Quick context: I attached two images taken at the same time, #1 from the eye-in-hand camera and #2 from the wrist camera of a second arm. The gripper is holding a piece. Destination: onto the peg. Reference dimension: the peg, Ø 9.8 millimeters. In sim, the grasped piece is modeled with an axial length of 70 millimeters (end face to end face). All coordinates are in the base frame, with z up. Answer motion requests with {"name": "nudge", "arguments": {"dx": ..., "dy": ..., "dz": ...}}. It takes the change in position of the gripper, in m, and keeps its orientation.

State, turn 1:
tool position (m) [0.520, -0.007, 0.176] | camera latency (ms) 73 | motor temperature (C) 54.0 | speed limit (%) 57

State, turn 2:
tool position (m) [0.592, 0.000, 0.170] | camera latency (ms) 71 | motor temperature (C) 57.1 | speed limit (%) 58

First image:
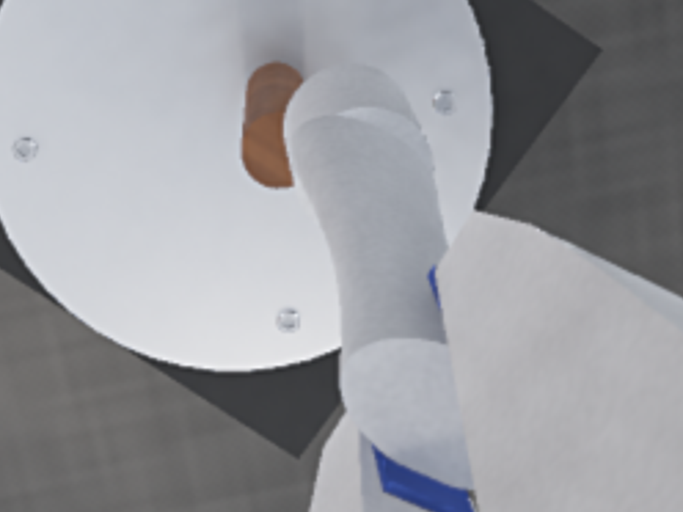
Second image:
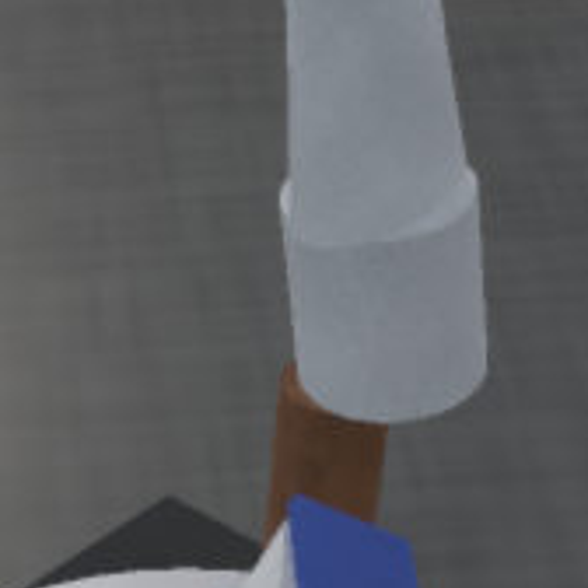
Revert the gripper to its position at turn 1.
{"name": "nudge", "arguments": {"dx": -0.072, "dy": -0.007, "dz": 0.006}}
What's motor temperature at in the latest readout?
57.1 C
